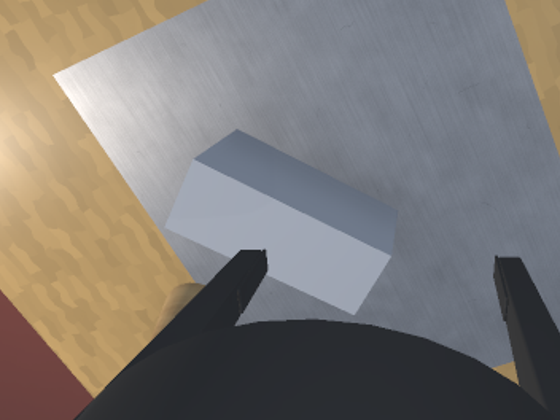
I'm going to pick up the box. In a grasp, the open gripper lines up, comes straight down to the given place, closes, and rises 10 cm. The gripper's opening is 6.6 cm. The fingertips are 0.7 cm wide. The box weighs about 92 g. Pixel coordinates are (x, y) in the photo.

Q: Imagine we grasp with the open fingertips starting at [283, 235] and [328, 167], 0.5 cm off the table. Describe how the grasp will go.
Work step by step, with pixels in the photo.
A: Way in: clear.
The fingers overlap it by 5.2 cm from their tips.
Width at the pads: 5.0 cm
Once gripped, the pads press on it about 5° from head-on.
Weight: about 92 g
Center of mass: [293, 218], 0.2 cm horizontally from the middle of where it's gripped
The pads can hold that.
Answer: It's held firmly, and lifts cleanly.
